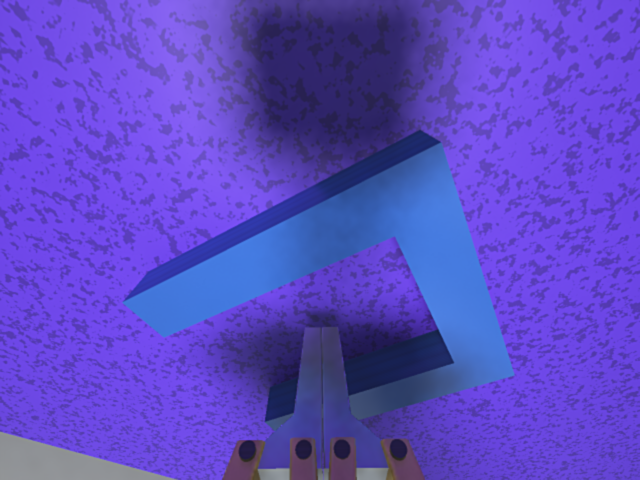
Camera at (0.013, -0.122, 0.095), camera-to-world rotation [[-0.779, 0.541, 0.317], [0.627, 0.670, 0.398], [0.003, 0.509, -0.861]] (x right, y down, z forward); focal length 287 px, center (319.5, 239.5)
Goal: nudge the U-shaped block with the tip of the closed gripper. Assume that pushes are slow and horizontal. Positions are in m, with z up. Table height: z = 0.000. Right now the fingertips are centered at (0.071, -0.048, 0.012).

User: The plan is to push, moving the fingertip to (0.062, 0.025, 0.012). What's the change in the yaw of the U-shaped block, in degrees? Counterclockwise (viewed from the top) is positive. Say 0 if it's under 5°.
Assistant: 10

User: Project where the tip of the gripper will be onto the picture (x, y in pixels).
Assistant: (426, 404)
